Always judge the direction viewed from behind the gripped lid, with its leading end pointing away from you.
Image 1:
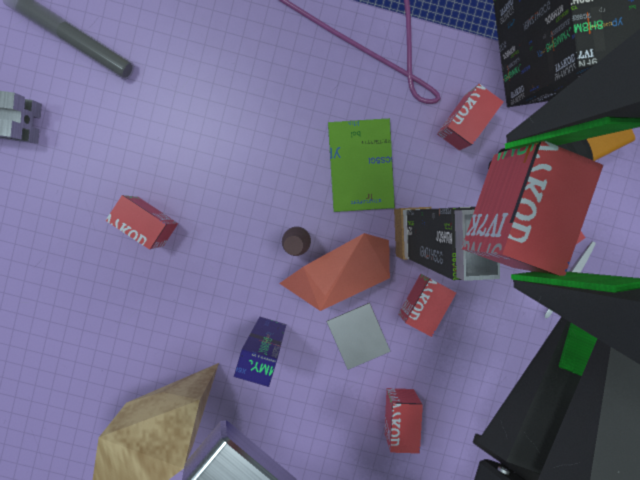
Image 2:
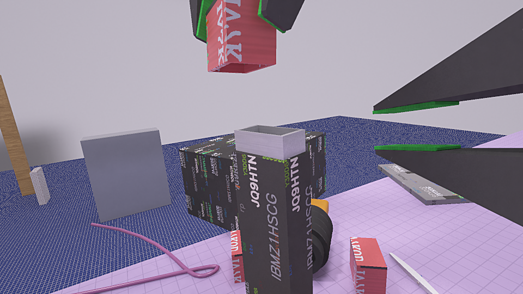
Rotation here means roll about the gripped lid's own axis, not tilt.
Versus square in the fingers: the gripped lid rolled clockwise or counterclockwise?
clockwise
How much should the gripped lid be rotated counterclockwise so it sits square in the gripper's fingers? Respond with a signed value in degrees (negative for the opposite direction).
23.1
